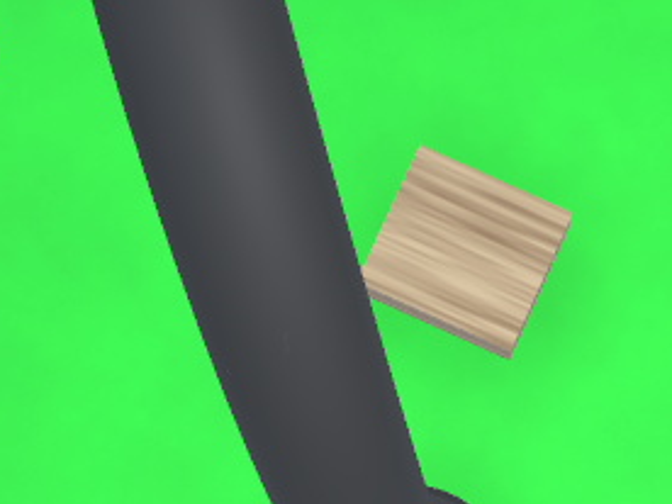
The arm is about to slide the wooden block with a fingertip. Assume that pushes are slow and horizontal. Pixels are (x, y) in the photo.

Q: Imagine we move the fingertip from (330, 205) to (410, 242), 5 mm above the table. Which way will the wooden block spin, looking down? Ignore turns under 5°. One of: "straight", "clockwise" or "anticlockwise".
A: straight
